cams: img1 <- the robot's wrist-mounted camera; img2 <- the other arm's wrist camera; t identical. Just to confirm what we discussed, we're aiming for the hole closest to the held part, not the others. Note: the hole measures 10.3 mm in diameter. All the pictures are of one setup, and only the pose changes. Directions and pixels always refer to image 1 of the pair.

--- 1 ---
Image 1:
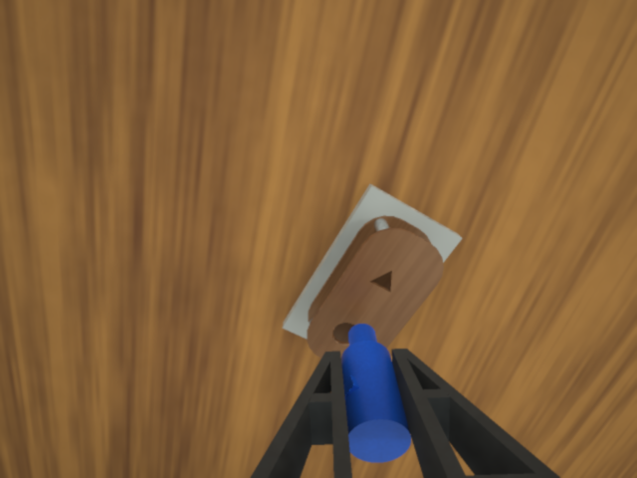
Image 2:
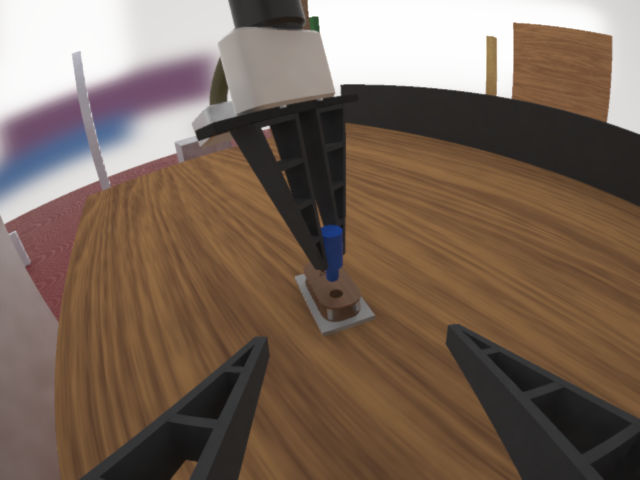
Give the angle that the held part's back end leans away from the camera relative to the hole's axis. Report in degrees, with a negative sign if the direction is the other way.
+1.6

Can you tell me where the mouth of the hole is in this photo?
[345, 334]

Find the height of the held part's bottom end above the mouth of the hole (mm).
9

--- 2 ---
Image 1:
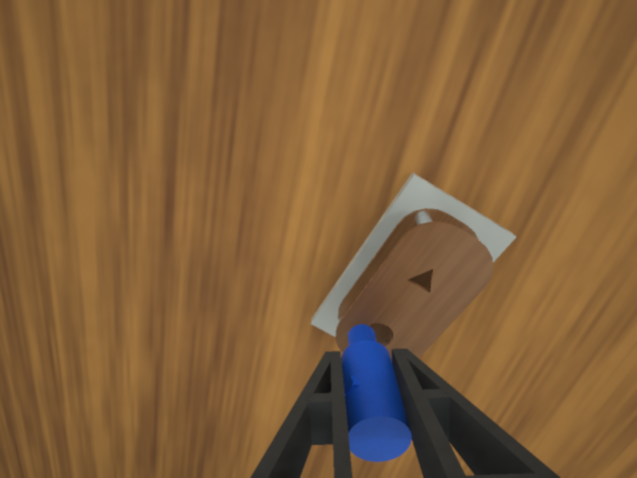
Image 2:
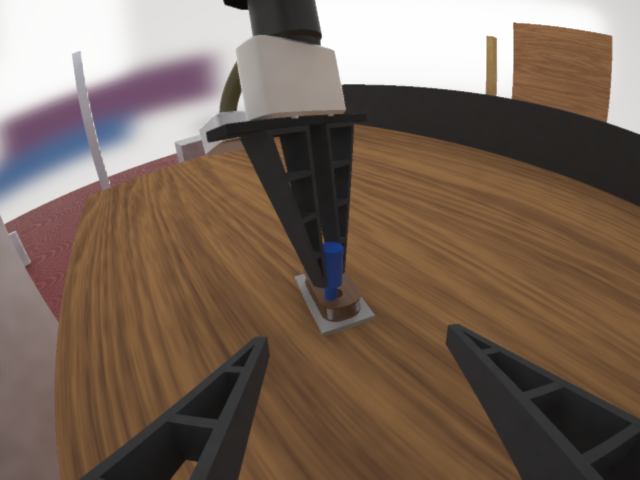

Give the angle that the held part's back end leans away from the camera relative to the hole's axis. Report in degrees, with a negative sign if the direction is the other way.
-0.1

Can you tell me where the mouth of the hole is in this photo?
[378, 335]

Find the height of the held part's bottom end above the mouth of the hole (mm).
1
